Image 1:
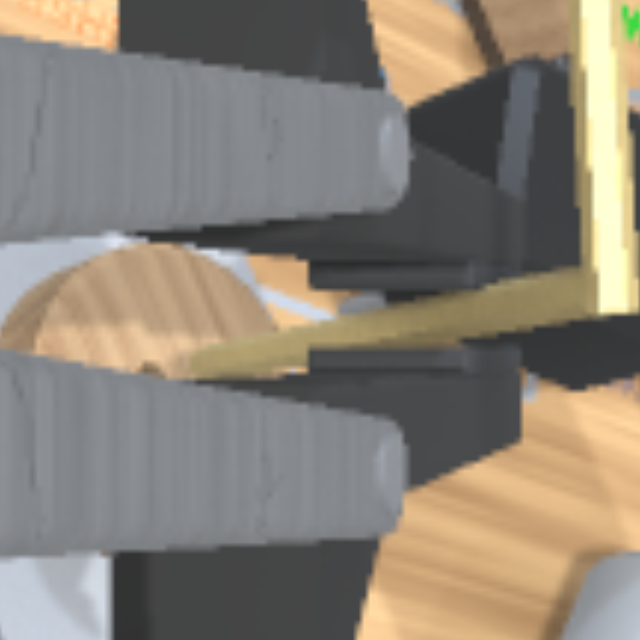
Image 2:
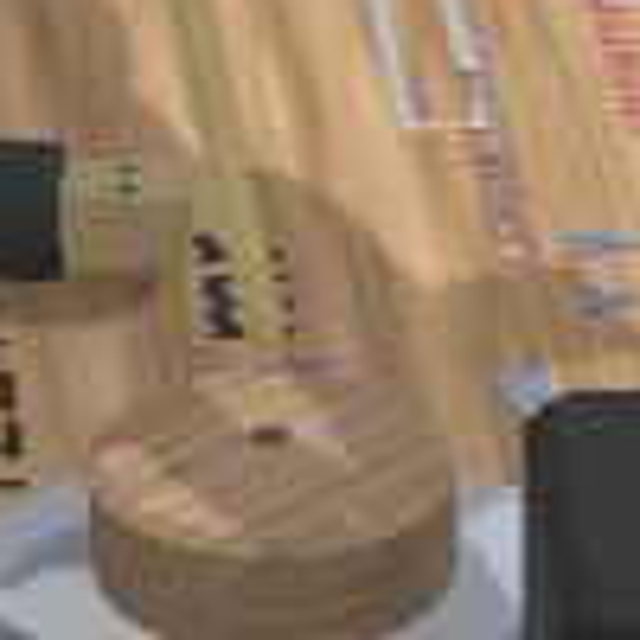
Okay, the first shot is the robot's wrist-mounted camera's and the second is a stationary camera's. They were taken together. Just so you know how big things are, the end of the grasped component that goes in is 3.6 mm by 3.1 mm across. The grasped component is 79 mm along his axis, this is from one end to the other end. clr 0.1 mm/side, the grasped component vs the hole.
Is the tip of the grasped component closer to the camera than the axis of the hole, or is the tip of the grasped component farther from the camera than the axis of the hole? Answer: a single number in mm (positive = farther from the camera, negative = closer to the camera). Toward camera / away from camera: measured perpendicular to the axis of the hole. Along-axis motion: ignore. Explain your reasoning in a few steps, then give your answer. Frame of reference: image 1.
Image 1: tip at (205, 364), hole at (153, 381)
Image 2: tip at (267, 336), hole at (269, 434)
Let g be the gap along the axis, d the offset away from image 1's camera, and s the offset downward in image 1
s ≈ 0.0 mm
In image 1 it looks 5.2 mm out along the axis: 0.56 g + 0.83 d = 5.2
In image 2 it looks 8.3 mm out along the axis: 0.88 g - 0.39 d - 0.29 s = 8.3
Solving: g = 9.4 mm, d = -0.1 mm
Answer: -0.1

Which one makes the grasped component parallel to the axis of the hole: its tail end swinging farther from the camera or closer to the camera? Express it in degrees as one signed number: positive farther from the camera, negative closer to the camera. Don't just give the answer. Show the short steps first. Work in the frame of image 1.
If it were straight, the grasped component would be seen about 36° from end-on
It's seen about 20° from end-on
Its tail end leans 36 - 20 = 16° closer to the camera, so its tip points farther from the camera
Answer: 16

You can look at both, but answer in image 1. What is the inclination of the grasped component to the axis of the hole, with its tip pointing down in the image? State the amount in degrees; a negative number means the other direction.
-3

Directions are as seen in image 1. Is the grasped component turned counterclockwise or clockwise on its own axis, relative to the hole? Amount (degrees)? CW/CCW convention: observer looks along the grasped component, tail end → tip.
Can't tell exactly from this view: probably between 43° clockwise and 3° counterclockwise. A closer look or another angle would help.
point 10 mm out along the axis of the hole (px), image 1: (209, 363)
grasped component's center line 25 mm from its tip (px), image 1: (304, 345)
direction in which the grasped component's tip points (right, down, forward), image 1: [-0.52, 0.09, 0.85]
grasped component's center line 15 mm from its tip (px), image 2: (227, 166)
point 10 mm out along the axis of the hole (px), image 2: (267, 330)
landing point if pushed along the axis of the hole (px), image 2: (269, 434)
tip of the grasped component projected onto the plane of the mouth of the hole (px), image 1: (152, 381)
